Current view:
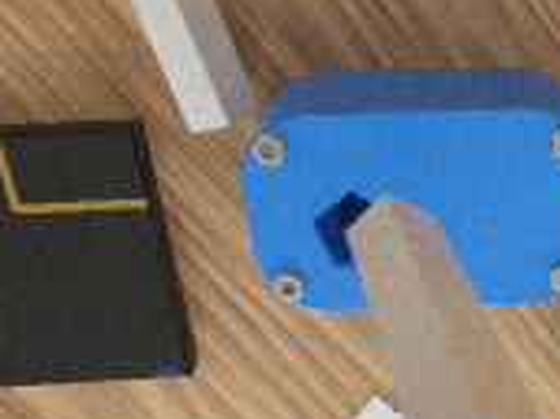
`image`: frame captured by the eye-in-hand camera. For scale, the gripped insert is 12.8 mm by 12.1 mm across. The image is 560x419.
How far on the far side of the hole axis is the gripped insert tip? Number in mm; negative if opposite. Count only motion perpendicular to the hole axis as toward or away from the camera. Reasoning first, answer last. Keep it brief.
Tip at (392, 237), hole at (356, 232)
Gap along the axis ≈ 29.9 mm
Pushed straight in, it lands at (400, 171)
Its miss has a component of 69.0 px closer to the camera
Scale that way ≈ 5.67 px/mm
Offset = 69.0 / 5.67 = 12.2 mm
Answer: -12.2
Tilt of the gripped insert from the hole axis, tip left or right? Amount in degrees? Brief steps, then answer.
Tip at (392, 237)
30 mm back along its center line: (429, 325)
If it were straight, that would be at (382, 331)
The difference has a component of 45.6 px right
At about 8.49 px/mm, that's 45.6 / 8.49 = 5.4 mm
Its back end leans asin(5.4 / 30) = 10° that way, so its tip points left
Answer: 10 deg left
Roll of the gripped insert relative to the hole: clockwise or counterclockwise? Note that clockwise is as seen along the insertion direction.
counterclockwise
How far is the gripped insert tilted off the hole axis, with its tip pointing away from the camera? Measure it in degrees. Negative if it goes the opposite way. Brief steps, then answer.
Tip at (392, 237)
30 mm back along its center line: (429, 325)
If it were straight, that would be at (382, 331)
The difference has a component of 11.8 px closer to the camera
At about 7.57 px/mm, that's 11.8 / 7.57 = 1.6 mm
Its back end leans asin(1.6 / 30) = 3° that way, so its tip points farther from the camera
Answer: 3
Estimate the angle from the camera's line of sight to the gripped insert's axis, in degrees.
22
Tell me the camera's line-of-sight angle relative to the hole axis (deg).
22
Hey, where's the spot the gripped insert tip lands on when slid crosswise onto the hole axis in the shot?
(341, 306)
